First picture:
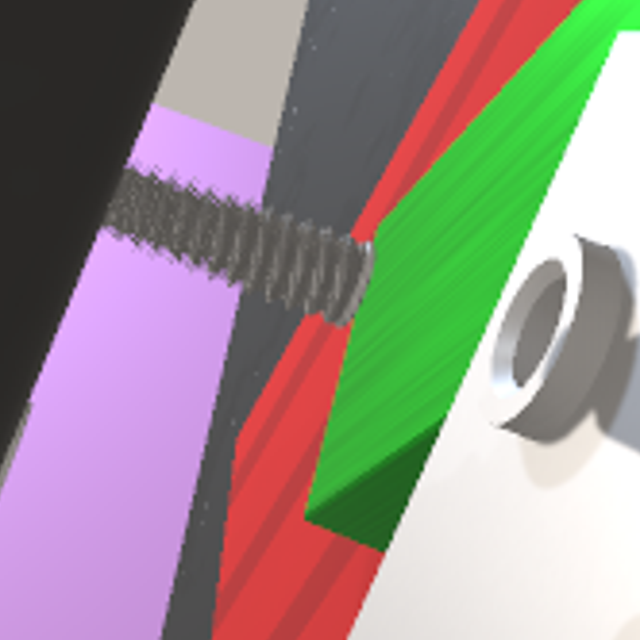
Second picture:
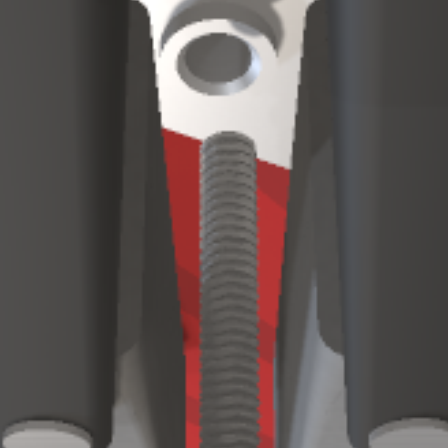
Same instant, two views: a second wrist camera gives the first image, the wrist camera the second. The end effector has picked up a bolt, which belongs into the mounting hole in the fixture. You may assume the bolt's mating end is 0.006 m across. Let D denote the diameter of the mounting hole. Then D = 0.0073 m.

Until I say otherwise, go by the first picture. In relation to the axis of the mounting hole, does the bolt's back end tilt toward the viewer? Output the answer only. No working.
no
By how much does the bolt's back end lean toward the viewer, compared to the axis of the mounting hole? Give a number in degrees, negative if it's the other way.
-3
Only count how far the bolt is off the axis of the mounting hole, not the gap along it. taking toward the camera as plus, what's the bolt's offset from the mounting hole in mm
-0.6 mm
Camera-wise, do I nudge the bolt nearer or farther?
nearer
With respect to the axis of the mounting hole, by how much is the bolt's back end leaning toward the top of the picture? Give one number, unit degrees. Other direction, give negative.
-1
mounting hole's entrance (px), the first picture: (527, 327)
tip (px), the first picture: (359, 286)
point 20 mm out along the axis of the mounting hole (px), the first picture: (212, 207)
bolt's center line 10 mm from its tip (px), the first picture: (204, 230)
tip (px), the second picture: (228, 147)
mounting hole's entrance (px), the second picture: (218, 65)
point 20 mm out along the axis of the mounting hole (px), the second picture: (218, 223)
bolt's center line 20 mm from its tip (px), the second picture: (229, 319)
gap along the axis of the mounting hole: 9.8 mm
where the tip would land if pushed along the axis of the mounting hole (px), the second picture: (228, 72)
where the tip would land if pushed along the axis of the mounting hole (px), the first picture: (515, 346)
